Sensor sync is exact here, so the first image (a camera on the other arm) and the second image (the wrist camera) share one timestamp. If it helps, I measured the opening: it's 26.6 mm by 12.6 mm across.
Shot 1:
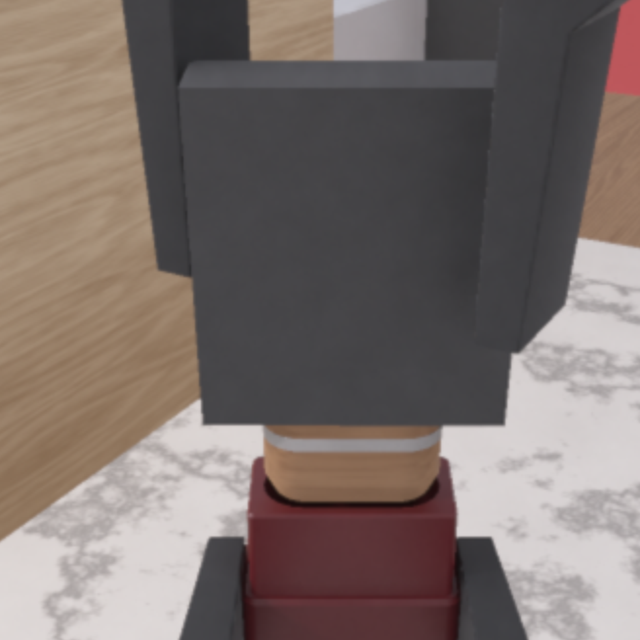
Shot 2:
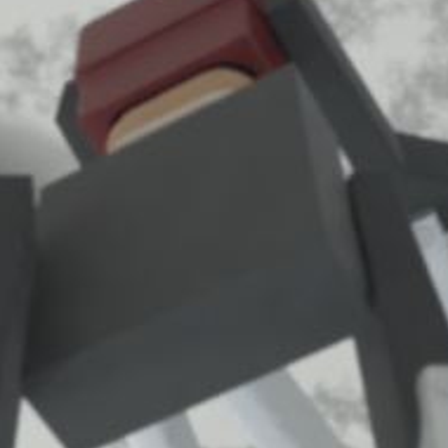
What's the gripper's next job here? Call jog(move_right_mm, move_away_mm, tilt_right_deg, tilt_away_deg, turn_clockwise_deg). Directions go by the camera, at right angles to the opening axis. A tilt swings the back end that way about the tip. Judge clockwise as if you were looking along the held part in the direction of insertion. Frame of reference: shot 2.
jog(0.0, 0.1, 0, 0, 0)
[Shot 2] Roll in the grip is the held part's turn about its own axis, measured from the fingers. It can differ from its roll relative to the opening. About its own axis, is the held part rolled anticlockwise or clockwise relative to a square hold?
anticlockwise
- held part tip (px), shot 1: (351, 481)
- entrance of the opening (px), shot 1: (351, 484)
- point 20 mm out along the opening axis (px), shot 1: (353, 365)
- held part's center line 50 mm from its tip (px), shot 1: (356, 146)
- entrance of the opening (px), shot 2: (185, 117)
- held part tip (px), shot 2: (185, 118)
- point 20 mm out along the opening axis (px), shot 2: (188, 183)
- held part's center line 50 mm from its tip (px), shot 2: (192, 310)
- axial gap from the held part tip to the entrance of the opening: 0.4 mm
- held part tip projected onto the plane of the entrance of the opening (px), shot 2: (185, 117)
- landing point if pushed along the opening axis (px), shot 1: (351, 484)
